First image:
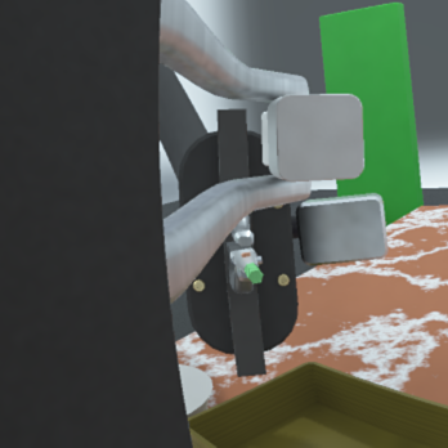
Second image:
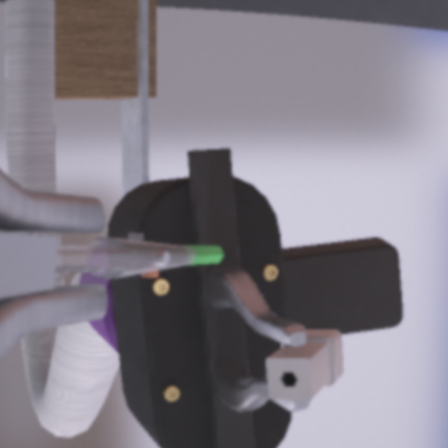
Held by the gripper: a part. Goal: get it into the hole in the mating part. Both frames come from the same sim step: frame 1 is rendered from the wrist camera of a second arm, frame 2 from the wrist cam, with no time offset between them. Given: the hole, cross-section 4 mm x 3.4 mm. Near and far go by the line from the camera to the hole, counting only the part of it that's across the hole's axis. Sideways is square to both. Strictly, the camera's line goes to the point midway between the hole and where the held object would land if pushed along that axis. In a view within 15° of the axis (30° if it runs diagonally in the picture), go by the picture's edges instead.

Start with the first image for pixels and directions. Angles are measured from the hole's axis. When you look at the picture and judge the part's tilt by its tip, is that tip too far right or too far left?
The tip is too far left.
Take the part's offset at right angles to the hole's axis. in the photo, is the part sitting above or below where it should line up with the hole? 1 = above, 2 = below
2
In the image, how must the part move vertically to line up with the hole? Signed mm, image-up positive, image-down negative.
+33 mm
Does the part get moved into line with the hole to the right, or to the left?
right
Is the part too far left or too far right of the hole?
left
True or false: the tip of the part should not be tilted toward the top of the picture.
True
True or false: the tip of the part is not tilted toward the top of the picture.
False
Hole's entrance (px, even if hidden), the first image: (289, 138)
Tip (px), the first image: (255, 276)
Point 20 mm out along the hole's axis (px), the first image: (272, 138)
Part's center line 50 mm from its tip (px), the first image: (243, 256)
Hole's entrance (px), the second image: (289, 379)
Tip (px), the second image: (215, 254)
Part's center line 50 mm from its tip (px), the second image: (82, 258)
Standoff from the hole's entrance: 24 mm
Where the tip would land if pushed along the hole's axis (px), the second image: (258, 241)
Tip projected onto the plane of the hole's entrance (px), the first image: (273, 304)
